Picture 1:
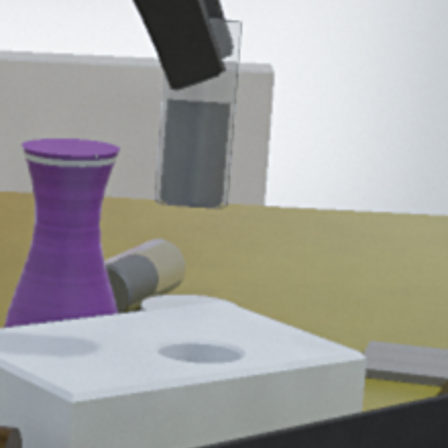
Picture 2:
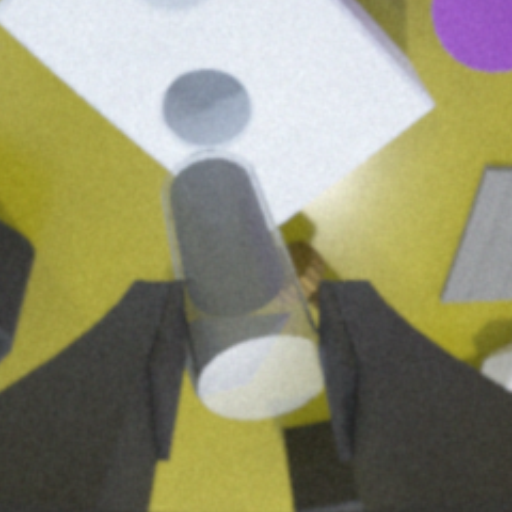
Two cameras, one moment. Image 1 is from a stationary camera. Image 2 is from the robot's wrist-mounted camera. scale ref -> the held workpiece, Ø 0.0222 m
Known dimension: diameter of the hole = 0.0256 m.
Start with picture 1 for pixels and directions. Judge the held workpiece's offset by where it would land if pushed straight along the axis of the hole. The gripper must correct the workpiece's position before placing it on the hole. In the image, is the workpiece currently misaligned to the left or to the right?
To the left
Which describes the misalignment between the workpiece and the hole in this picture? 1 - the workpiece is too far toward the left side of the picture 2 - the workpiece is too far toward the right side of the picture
1
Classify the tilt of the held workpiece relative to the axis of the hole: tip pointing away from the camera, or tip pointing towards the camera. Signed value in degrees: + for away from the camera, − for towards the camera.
-8
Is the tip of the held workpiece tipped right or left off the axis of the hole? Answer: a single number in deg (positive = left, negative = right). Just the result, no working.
1
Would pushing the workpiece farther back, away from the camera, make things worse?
Yes
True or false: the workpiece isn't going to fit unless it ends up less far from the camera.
True
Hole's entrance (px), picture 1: [200, 350]
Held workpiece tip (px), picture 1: [190, 205]
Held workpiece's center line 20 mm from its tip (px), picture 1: [196, 138]
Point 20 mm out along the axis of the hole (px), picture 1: [204, 287]
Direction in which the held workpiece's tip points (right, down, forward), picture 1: [-0.07, 0.99, 0.14]
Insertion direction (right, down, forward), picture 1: [-0.04, 0.96, 0.28]
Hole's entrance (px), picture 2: [206, 110]
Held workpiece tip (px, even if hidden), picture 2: [210, 188]
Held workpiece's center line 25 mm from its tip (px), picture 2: [230, 262]
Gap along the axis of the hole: 44 mm
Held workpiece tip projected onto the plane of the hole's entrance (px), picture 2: [208, 92]
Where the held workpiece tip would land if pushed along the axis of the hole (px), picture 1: [181, 348]
